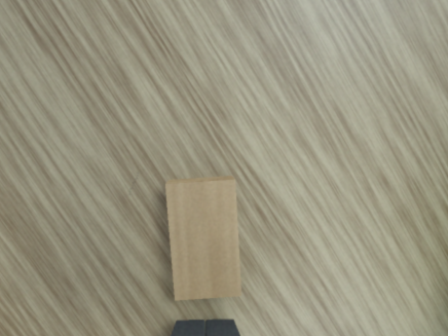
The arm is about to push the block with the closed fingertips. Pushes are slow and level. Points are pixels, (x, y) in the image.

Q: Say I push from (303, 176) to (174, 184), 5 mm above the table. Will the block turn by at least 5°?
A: Yes.
